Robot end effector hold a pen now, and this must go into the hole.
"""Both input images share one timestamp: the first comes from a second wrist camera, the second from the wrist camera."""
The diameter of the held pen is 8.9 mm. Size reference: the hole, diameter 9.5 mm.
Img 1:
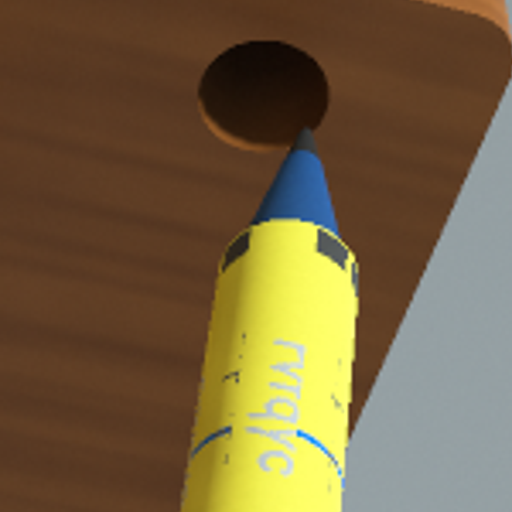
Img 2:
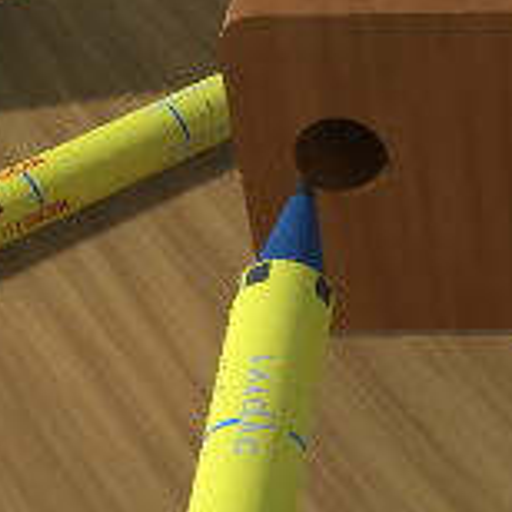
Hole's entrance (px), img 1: [263, 97]
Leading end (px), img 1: [305, 133]
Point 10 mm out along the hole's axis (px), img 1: [265, 180]
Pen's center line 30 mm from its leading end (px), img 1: [271, 420]
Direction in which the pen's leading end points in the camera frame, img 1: [0.10, -0.69, 0.71]
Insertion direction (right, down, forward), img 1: [0.00, -0.72, 0.70]
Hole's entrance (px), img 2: [341, 157]
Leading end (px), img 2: [308, 176]
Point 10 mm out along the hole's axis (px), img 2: [328, 216]
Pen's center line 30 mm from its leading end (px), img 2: [264, 406]
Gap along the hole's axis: 6.5 mm
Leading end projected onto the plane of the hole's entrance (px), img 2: [317, 138]
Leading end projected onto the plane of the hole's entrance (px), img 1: [303, 80]
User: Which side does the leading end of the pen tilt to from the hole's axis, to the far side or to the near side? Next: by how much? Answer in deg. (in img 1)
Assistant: Far side, 2°
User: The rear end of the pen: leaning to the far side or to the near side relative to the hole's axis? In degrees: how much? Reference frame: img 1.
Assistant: Near side, 2°
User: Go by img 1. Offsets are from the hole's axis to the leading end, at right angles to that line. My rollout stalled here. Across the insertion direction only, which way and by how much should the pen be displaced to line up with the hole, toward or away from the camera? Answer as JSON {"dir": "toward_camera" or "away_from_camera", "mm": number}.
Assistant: {"dir": "away_from_camera", "mm": 1.3}
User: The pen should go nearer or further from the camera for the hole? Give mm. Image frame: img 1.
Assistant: Further, 1.3 mm.
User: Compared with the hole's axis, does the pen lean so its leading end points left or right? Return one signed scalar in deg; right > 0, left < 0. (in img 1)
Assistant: 5
